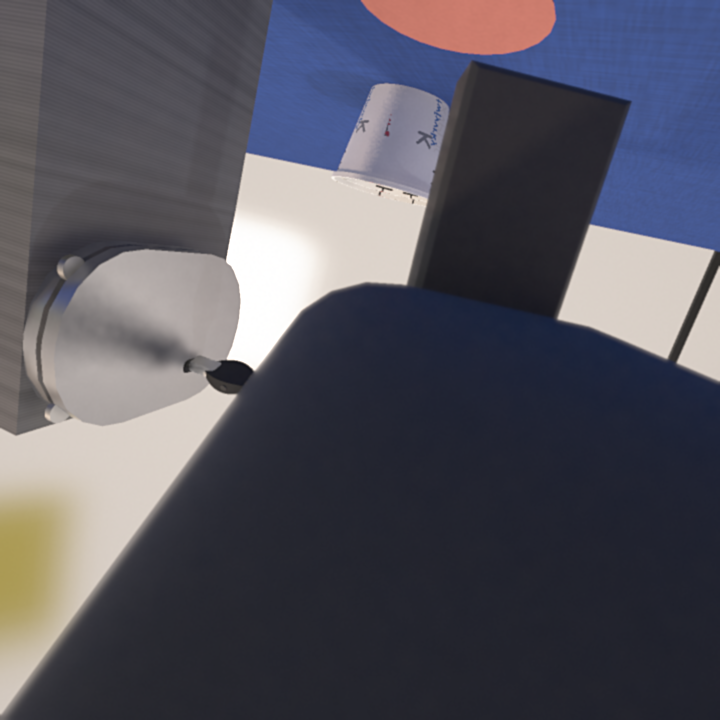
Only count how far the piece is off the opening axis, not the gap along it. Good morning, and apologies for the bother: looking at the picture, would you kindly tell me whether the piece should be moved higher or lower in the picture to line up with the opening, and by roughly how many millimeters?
Lower, by 1.1 mm
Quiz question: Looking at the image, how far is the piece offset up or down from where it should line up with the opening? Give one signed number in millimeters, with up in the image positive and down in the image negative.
+1.1 mm
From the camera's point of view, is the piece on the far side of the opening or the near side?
The far side
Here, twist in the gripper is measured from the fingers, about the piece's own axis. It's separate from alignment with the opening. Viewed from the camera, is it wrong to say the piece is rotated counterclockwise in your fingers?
No
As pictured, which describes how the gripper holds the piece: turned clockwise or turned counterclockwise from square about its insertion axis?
It's held turned counterclockwise from square.
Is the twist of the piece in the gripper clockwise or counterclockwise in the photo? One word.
counterclockwise
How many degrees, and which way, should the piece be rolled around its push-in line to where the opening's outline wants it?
22° clockwise.
